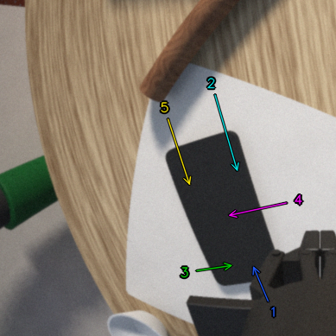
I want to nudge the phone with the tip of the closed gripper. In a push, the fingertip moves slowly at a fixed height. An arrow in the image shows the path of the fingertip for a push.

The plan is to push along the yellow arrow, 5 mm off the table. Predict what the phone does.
It slides, and turns counterclockwise by about 5° (seen from above).
